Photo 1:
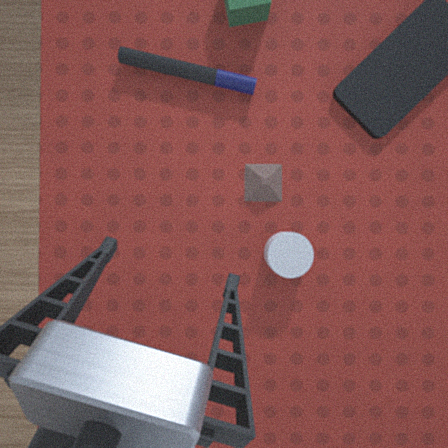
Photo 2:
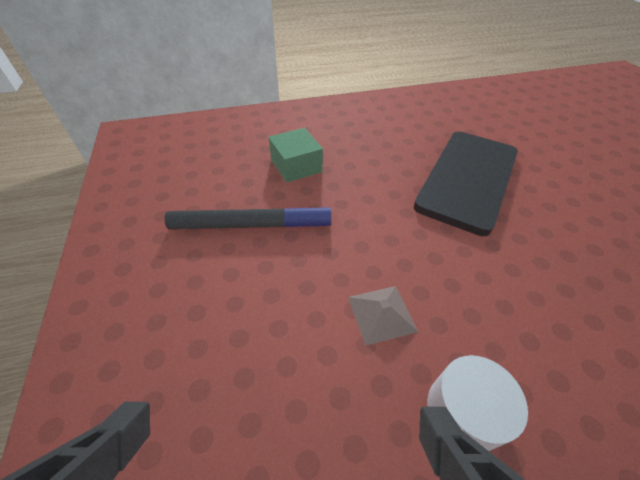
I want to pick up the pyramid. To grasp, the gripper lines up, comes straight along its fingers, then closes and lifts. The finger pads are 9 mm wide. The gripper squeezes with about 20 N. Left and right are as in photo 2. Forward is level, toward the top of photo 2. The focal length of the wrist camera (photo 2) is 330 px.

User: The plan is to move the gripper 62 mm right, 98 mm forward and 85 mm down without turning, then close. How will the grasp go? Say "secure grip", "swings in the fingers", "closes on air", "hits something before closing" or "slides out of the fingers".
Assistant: slides out of the fingers

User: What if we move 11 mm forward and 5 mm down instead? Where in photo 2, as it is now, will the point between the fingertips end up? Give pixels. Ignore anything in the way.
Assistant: [288, 390]

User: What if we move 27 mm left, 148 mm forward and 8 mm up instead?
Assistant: [256, 140]
